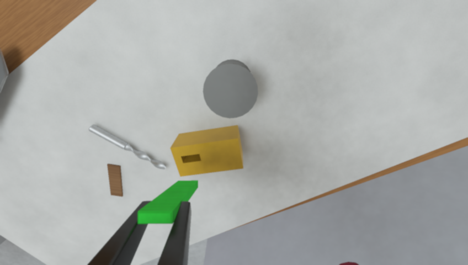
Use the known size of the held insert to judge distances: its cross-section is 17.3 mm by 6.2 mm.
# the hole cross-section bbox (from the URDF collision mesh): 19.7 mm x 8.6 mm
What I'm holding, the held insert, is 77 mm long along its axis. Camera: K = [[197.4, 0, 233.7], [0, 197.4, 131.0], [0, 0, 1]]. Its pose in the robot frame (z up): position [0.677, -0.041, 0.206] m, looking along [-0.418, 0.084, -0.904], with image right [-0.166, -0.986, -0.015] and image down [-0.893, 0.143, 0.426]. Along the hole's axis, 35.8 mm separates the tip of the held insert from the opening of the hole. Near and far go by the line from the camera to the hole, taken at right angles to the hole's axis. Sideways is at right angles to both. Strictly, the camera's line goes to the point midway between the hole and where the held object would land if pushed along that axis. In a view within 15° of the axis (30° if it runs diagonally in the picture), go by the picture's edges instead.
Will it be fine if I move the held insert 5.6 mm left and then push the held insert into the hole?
No. Swing the held insert's rear end 8.3° right and 26.6° away from the camera, pivoting on its leading end. Roll it 9.6° counterclockwise, as seen from its rear end. Then make that move, and push it straight in.
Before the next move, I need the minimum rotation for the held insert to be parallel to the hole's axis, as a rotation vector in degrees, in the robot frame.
[-6, -27, 0]
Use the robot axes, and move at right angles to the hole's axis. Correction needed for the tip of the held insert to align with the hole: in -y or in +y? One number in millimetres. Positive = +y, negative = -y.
+4.4
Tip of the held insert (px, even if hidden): [188, 183]
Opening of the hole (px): [191, 158]
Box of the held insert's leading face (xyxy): [179, 181, 197, 186]
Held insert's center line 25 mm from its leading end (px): [181, 191]
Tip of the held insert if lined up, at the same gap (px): [182, 181]
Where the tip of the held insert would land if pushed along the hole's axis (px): [196, 160]
